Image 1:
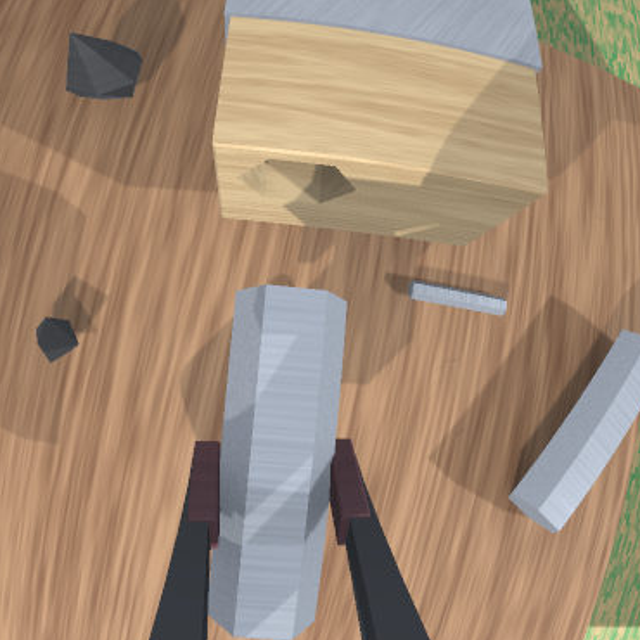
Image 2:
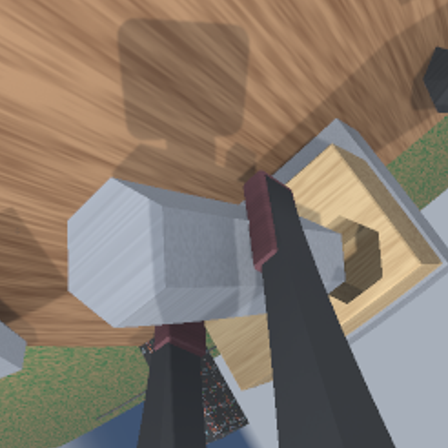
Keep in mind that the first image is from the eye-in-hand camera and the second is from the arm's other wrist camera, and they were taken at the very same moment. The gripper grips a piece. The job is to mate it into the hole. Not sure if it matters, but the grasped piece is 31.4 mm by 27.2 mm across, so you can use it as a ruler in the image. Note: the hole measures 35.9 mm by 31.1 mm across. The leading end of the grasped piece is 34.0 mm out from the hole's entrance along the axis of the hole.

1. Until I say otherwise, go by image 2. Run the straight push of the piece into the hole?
Yes. It's lined up and straight, so guide it straight in.
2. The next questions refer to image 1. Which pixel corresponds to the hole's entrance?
[296, 183]
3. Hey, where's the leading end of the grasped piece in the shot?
[292, 296]
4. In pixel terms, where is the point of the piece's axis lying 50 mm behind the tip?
[275, 474]
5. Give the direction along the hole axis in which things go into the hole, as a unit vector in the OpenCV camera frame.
[0.09, -0.99, 0.11]
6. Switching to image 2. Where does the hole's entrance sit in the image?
[343, 259]
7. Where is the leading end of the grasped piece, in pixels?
[306, 262]
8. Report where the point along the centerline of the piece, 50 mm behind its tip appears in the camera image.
[227, 259]
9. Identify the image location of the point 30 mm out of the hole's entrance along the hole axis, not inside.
[312, 258]
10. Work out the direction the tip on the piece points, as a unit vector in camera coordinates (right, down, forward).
[0.57, 0.26, 0.78]
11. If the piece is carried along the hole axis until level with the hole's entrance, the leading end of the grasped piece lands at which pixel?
[341, 262]
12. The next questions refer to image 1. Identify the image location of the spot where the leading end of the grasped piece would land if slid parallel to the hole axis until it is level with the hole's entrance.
[301, 183]
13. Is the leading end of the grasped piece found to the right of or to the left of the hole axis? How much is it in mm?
right, 1.3 mm
